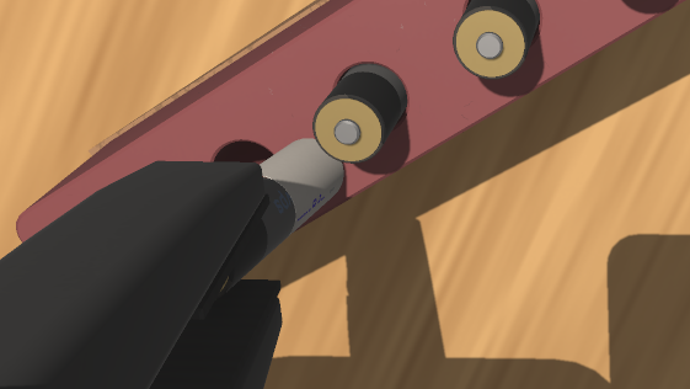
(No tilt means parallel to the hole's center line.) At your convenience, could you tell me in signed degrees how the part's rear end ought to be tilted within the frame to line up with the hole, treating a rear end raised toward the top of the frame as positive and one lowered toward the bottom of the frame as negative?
-7°
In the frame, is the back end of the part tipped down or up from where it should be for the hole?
up
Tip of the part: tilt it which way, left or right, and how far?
3° to the left
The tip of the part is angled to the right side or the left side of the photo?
It is angled to the right side.
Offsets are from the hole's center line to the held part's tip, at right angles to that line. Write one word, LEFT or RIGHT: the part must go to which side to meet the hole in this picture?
LEFT
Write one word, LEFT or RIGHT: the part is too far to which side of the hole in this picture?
RIGHT
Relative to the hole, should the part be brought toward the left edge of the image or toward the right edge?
It should be brought toward the left edge.
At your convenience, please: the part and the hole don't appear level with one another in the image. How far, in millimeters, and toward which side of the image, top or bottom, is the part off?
Toward the top, 1.2 mm
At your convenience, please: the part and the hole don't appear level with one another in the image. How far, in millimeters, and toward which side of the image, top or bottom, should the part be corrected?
Toward the bottom, 1.2 mm
